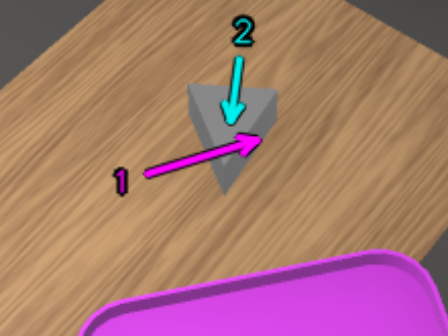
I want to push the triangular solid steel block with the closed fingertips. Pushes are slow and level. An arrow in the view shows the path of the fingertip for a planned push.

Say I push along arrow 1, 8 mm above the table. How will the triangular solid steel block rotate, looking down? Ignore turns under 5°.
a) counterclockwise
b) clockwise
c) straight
a
